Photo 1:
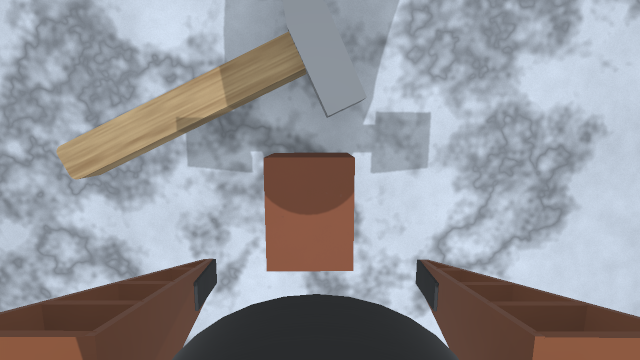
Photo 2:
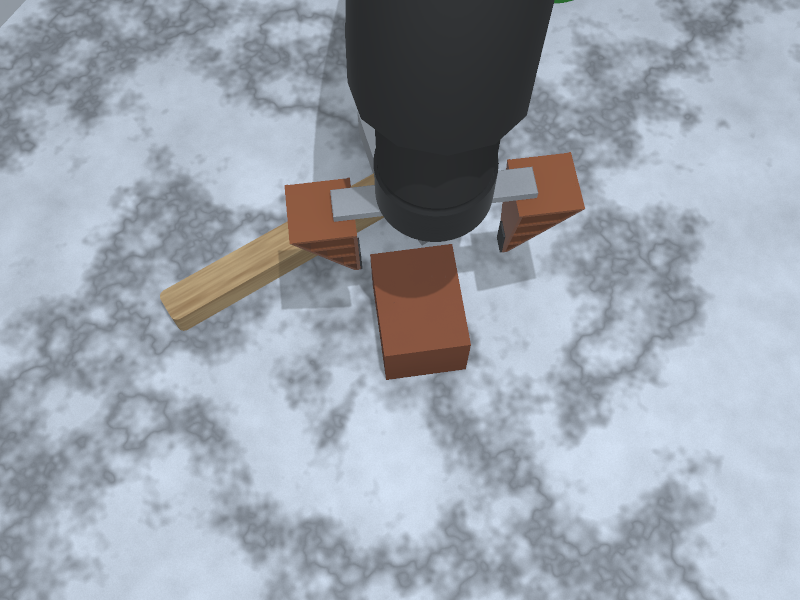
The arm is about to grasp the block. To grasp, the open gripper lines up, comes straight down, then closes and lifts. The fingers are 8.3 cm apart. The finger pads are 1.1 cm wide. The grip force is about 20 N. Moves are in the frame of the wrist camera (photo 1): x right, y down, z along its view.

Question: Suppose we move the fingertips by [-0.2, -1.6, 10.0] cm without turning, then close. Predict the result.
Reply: It's held firmly, and lifts cleanly.

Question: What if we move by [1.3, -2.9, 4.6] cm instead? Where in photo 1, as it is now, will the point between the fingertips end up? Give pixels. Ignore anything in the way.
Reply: [340, 196]

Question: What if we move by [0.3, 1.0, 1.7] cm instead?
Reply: [324, 281]

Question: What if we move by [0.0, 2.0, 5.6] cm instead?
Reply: [317, 277]

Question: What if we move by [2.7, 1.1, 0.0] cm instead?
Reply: [382, 298]

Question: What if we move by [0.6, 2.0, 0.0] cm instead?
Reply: [331, 319]

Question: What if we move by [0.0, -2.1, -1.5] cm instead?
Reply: [316, 224]
